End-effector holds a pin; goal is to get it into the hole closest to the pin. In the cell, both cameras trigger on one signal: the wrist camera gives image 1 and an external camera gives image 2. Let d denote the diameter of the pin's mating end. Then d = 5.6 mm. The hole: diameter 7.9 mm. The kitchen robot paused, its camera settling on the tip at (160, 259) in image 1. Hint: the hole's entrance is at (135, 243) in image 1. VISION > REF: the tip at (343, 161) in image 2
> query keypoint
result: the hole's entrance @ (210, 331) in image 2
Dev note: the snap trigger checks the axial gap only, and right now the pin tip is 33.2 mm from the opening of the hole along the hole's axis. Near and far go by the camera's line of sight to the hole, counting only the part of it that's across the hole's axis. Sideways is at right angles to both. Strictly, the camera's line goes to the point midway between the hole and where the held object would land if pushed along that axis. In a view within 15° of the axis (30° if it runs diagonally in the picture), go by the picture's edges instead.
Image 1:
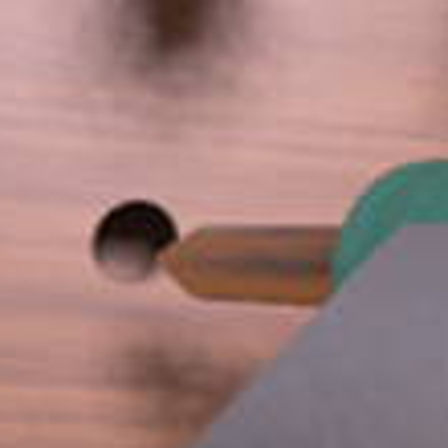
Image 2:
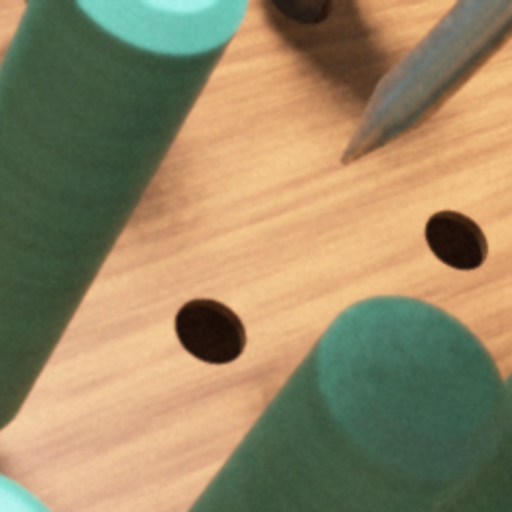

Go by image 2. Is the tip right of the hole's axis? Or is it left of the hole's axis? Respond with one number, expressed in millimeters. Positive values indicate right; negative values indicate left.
1.3
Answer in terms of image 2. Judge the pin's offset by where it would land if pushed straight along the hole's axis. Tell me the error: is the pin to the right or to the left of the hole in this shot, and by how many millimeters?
To the right, 1.3 millimeters
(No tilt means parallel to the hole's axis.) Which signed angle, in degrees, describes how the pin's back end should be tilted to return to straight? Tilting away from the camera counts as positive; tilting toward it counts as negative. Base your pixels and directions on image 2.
-20°
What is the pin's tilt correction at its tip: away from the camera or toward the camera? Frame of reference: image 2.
The tip needs 20° away from the camera.
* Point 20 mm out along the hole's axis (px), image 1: (148, 242)
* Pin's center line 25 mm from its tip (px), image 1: (320, 265)
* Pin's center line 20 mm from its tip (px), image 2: (489, 15)
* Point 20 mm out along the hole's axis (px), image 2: (280, 227)
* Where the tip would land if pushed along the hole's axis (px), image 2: (219, 341)
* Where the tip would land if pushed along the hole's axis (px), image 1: (136, 258)
